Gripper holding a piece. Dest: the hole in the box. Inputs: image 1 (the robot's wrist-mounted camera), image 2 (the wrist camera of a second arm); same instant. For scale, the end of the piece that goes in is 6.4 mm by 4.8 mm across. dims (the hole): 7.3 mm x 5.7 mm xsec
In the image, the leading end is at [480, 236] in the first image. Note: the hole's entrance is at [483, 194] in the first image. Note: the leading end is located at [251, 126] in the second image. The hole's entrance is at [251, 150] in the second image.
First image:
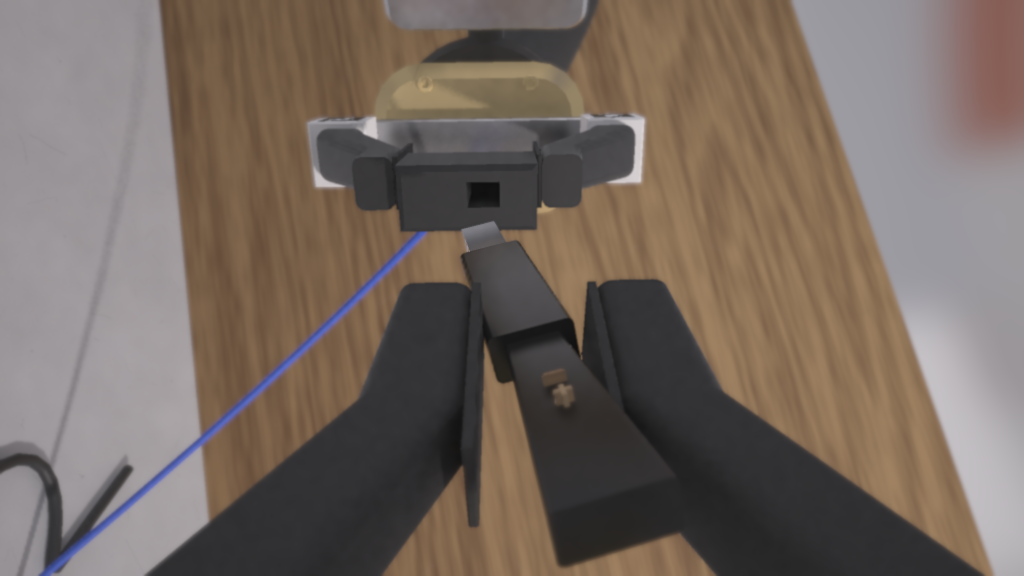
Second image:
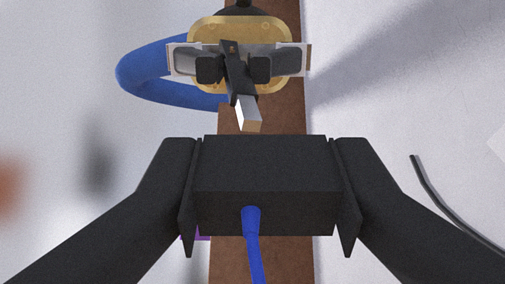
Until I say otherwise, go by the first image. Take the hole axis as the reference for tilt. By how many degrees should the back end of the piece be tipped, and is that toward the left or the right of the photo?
9.3°, toward the left.

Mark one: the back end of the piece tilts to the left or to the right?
right

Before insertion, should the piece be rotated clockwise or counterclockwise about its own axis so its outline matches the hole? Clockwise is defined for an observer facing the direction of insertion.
Clockwise

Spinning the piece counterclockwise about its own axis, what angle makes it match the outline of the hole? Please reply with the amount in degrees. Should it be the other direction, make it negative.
-11.2

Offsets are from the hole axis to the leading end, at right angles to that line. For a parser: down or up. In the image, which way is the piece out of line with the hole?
down

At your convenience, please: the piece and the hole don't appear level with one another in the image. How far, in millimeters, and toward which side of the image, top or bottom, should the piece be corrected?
Toward the top, 4 mm

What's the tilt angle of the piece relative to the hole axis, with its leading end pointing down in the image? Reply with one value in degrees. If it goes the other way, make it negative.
0.1

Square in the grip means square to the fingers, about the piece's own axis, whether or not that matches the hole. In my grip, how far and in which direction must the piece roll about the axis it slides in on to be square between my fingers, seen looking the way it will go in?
11.2° clockwise

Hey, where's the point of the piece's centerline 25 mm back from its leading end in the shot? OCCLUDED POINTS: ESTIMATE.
[500, 278]

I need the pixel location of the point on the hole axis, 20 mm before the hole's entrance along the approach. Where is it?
[479, 216]

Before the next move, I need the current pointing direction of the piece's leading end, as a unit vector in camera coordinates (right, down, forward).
[-0.17, -0.34, 0.92]

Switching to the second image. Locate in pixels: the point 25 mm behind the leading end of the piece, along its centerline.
[241, 91]

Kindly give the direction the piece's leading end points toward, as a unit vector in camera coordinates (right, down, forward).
[0.16, 0.59, -0.79]

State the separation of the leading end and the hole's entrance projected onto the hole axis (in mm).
19 mm

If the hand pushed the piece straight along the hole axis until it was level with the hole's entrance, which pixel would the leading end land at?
[251, 162]

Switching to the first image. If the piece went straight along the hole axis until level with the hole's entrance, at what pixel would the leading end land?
[483, 214]
